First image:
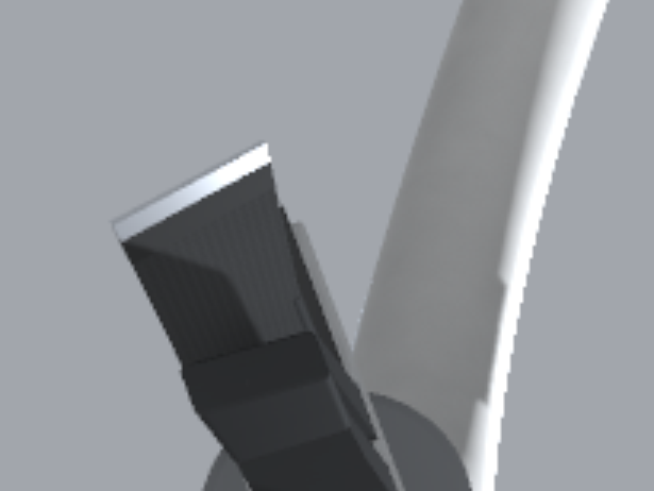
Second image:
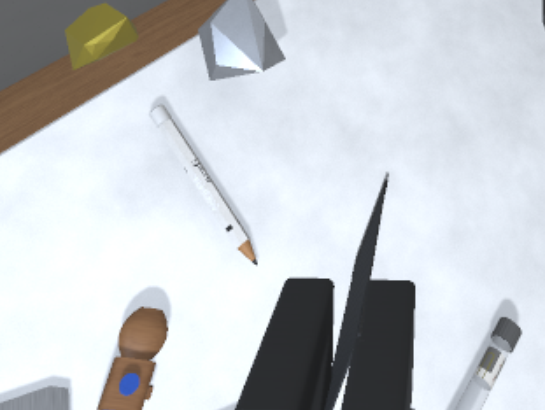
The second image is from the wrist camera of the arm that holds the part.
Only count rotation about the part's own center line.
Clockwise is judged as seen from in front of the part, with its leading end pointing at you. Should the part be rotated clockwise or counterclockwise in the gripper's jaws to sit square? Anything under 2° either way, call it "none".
clockwise
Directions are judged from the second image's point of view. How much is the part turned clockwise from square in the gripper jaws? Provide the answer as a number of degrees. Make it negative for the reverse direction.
19
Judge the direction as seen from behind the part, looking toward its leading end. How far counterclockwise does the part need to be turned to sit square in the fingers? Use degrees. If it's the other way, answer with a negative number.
19
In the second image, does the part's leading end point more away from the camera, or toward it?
away
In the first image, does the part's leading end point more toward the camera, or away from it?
toward
